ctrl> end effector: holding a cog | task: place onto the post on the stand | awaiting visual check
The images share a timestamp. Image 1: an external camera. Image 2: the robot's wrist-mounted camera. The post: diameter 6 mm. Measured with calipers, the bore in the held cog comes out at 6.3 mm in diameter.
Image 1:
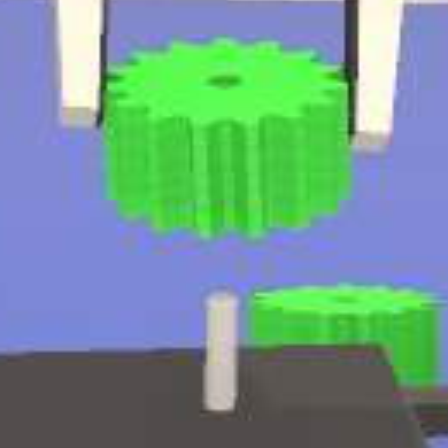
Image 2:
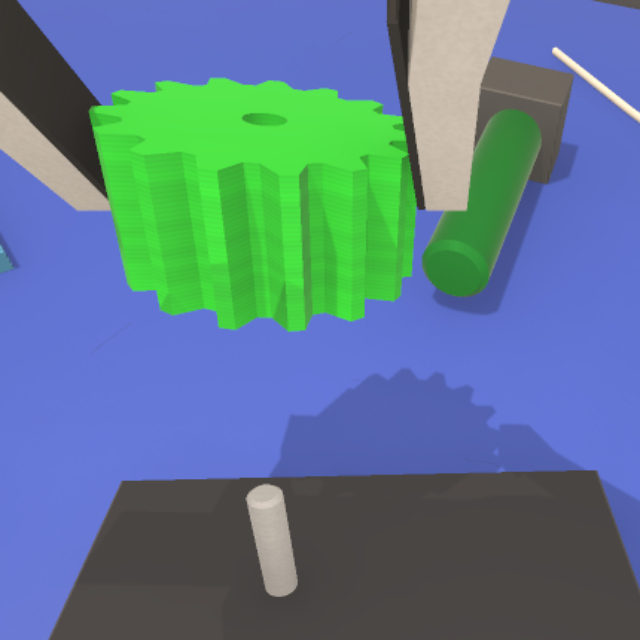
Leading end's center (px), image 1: [230, 191]
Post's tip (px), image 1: [223, 296]
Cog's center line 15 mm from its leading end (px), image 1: [226, 115]
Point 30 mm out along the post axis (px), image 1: [227, 155]
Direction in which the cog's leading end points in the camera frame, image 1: [-0.05, 0.85, 0.52]
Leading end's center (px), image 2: [274, 260]
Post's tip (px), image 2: [264, 493]
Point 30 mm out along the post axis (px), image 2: [234, 336]
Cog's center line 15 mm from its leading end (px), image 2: [268, 166]
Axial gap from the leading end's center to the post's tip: 31.9 mm
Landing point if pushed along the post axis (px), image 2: [296, 416]
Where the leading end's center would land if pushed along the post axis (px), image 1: [225, 345]
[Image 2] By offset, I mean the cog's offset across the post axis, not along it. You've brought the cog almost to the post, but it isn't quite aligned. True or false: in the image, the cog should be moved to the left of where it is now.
True
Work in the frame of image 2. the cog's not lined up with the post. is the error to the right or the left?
to the right
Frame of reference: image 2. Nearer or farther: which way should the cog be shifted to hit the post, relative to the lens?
Nearer
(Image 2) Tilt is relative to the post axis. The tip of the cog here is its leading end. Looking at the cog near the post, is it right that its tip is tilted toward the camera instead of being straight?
No
